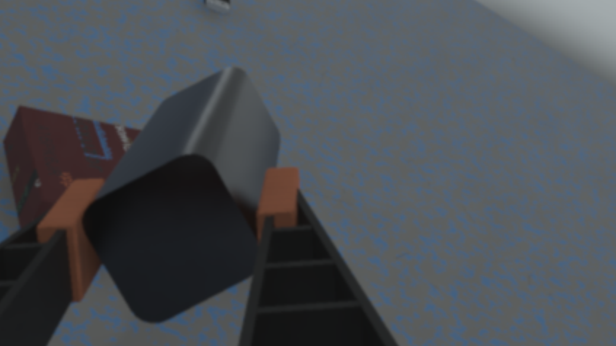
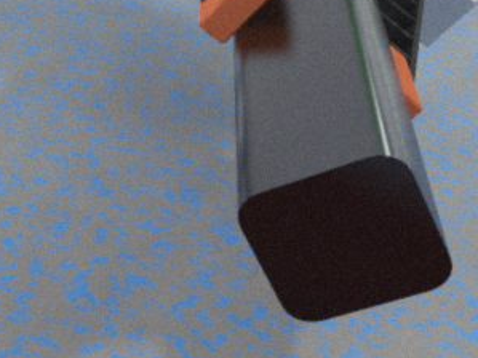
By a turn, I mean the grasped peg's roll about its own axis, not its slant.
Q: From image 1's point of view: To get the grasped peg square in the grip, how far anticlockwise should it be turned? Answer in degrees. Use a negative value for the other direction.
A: -24.6
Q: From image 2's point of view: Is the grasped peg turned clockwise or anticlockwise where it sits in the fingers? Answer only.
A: clockwise
